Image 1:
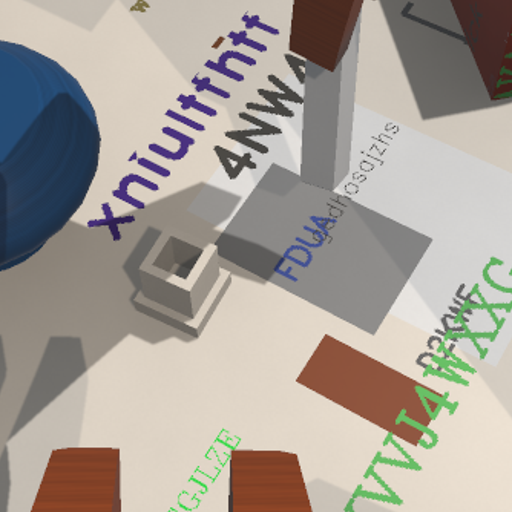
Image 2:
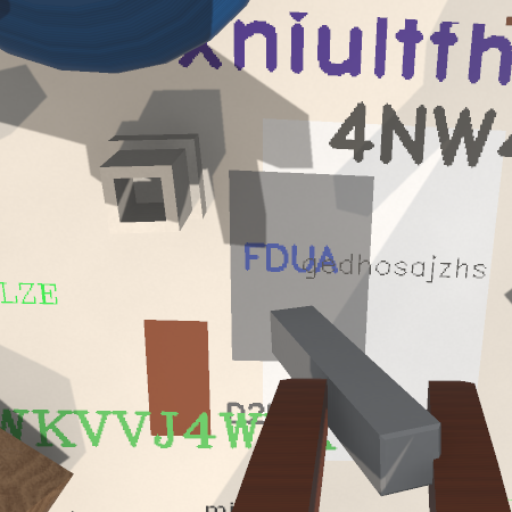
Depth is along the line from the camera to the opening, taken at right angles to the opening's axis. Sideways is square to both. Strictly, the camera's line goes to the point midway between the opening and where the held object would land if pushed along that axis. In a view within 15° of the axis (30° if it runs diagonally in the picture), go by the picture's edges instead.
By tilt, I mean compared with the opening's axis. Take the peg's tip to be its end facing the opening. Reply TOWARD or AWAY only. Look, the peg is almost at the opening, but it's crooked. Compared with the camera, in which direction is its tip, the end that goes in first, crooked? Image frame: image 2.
AWAY
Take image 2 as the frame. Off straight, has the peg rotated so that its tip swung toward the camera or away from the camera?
Away from the camera
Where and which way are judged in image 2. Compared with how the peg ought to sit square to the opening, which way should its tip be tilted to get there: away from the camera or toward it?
Toward it
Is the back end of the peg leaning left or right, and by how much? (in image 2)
Right, 14°
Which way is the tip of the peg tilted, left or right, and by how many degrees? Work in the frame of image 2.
Left, 14 degrees
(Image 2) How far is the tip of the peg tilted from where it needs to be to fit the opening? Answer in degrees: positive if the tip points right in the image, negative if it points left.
-14°
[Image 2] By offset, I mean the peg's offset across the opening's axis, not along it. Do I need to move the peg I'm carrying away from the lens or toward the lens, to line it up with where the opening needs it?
I need to move it toward the lens.
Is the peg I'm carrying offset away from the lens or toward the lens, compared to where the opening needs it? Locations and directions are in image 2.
It's offset away from the lens.
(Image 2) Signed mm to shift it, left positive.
36.5 mm
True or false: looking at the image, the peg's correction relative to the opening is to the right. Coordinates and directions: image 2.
False
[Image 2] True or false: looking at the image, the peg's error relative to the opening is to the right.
True
